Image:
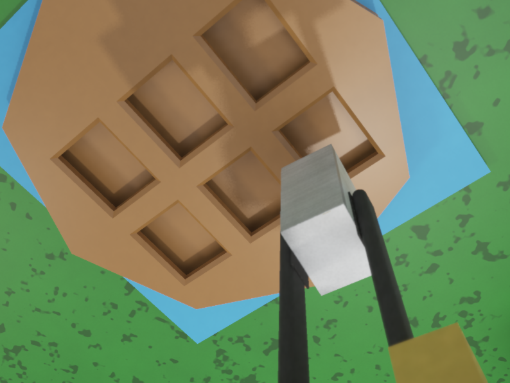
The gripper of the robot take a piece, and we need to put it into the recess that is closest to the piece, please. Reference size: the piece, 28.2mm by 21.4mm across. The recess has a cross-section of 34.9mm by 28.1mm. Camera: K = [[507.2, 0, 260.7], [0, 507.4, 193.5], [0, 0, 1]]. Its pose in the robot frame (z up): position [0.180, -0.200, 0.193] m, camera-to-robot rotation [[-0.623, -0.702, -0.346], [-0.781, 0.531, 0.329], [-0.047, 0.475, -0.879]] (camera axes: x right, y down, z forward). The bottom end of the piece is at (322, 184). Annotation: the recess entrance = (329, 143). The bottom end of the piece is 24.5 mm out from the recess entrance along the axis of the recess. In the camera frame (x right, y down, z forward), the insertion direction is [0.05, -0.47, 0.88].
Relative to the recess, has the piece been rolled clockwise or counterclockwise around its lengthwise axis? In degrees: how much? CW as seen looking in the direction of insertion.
9 degrees clockwise
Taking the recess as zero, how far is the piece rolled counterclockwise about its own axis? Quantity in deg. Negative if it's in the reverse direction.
-9
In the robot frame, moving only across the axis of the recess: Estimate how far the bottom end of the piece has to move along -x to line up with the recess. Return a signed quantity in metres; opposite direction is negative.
-0.003
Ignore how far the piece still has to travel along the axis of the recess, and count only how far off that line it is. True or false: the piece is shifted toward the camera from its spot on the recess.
False
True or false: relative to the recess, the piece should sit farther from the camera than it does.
False
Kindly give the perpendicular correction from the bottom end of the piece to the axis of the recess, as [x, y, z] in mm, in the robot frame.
[3.1, -7.4, 0.0]
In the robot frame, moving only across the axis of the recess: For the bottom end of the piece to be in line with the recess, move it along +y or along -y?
-y
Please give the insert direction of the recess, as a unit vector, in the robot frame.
[0.00, 0.00, -1.00]
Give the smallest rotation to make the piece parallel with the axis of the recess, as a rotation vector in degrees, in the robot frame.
[0, 0, 0]
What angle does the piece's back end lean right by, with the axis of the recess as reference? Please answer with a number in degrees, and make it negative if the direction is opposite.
0
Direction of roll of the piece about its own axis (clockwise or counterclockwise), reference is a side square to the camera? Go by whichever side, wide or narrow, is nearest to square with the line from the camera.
counterclockwise
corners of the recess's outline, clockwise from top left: (278, 132), (332, 92), (379, 155), (325, 190)
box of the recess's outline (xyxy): [278, 92, 379, 190]
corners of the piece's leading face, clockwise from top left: (281, 168), (331, 143), (362, 200), (314, 222)
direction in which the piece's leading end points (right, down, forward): [0.04, -0.48, 0.88]
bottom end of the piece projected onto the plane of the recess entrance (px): (319, 158)
